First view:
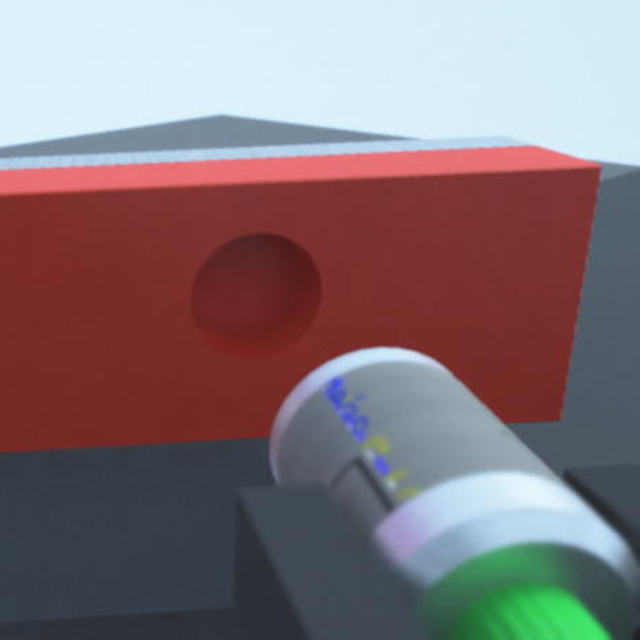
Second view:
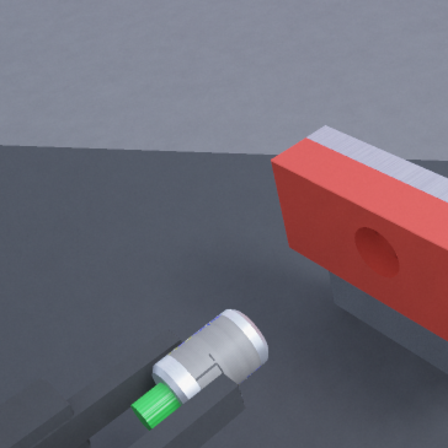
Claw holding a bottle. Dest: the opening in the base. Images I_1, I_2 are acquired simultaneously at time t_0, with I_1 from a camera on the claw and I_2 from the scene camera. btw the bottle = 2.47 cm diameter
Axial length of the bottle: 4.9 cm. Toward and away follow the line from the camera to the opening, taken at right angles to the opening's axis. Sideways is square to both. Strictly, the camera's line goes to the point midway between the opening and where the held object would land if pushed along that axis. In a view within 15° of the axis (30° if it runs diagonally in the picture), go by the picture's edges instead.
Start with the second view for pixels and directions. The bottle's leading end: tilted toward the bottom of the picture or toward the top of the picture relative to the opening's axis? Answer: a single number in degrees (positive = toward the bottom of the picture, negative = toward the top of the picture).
-1
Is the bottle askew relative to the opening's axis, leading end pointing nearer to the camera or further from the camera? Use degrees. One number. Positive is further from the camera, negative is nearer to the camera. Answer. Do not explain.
-2
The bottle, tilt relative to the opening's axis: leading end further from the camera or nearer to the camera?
nearer
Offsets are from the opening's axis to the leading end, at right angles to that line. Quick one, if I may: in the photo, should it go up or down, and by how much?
Down, 6.5 mm
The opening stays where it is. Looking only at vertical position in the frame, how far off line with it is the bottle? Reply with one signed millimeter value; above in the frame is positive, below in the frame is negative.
+6.5 mm
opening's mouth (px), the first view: (256, 297)
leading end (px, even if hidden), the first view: (364, 432)
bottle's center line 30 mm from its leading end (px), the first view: (479, 590)
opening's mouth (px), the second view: (376, 252)
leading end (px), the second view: (250, 332)
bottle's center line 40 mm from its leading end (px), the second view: (162, 402)
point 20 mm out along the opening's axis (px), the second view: (344, 278)
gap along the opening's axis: 66.0 mm
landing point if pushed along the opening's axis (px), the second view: (367, 240)
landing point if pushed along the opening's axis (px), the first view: (234, 274)
